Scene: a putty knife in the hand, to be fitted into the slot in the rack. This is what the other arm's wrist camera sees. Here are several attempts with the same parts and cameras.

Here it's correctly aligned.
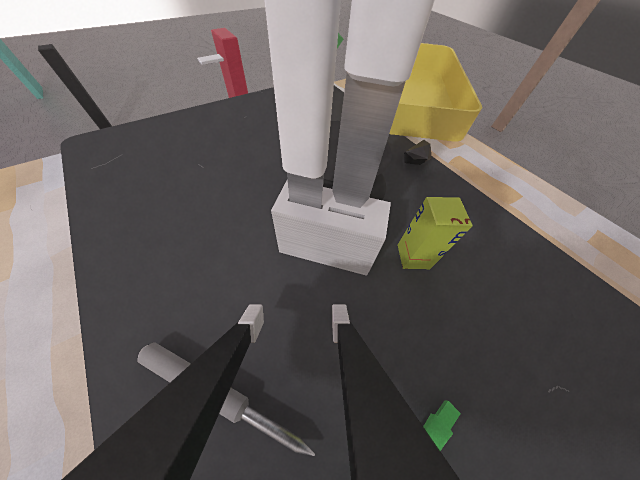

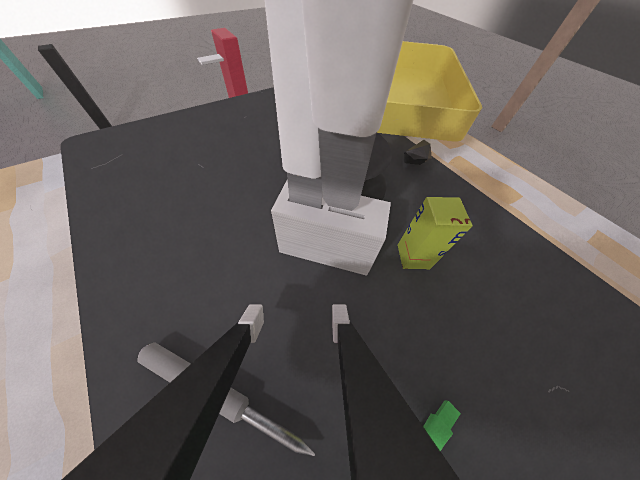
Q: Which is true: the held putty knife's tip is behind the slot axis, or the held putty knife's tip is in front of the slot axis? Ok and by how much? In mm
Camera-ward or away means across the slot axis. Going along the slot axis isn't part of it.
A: Behind, 0.3 mm

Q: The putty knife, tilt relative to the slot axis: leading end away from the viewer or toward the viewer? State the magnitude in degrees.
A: Away, 16 degrees

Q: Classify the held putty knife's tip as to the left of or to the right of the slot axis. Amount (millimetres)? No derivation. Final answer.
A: Left, 3.9 mm

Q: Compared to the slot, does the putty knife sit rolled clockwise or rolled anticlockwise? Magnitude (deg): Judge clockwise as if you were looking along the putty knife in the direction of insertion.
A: Anticlockwise, 1 degree

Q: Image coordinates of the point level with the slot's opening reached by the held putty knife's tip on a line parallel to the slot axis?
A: (339, 211)

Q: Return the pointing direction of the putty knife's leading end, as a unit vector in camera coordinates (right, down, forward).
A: [0.04, 0.31, 0.95]

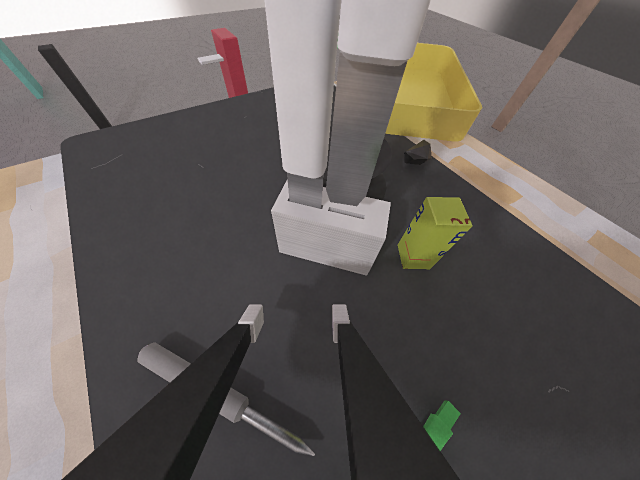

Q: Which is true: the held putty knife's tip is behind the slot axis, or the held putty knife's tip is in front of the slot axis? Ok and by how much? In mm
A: In front, 6.2 mm

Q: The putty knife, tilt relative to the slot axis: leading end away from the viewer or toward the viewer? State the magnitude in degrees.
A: 0 degrees

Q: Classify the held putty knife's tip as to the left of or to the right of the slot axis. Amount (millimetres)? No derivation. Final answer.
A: Left, 2.3 mm

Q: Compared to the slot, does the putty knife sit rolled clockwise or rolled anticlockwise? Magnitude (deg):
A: Anticlockwise, 6 degrees

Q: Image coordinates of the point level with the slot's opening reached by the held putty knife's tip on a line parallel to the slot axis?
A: (340, 221)

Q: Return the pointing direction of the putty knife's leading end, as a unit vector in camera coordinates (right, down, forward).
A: [-0.05, 0.55, 0.83]

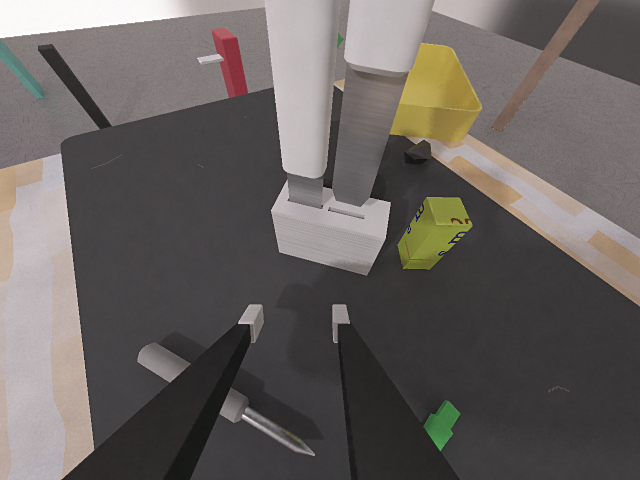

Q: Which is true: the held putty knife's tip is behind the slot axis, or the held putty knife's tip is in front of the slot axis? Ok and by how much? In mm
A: In front, 2.0 mm

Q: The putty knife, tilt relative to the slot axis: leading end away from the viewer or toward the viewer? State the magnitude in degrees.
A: 0 degrees

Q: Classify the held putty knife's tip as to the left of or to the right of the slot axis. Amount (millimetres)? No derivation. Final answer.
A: Left, 0.1 mm

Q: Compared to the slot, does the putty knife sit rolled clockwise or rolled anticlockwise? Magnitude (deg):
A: Clockwise, 2 degrees

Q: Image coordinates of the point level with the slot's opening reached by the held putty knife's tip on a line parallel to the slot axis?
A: (345, 215)

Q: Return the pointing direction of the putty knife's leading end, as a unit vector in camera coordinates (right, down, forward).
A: [-0.04, 0.55, 0.83]
